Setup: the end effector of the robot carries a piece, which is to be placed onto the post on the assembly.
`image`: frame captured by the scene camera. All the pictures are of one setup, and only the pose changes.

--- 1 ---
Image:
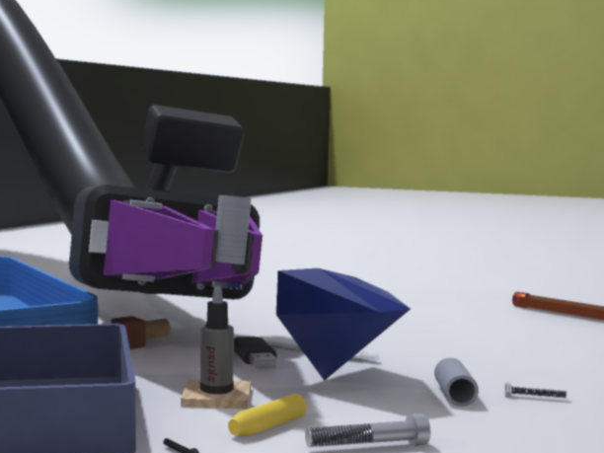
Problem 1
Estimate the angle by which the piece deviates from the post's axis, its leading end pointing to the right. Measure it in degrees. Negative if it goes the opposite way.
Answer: -5
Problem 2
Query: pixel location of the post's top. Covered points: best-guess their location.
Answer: (217, 286)

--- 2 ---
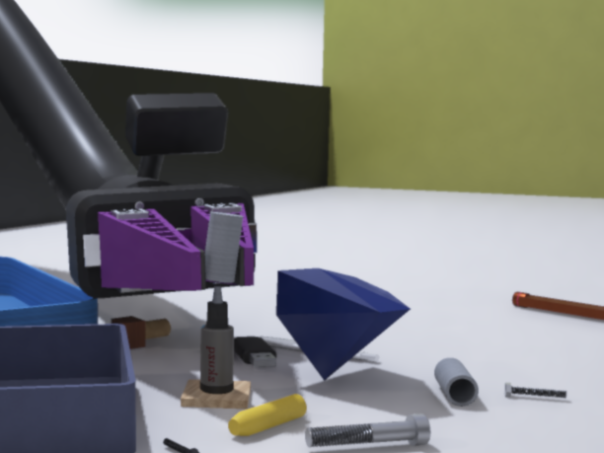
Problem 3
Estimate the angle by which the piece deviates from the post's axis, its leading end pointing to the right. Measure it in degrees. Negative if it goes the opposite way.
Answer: -7
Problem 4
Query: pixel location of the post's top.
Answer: (217, 286)
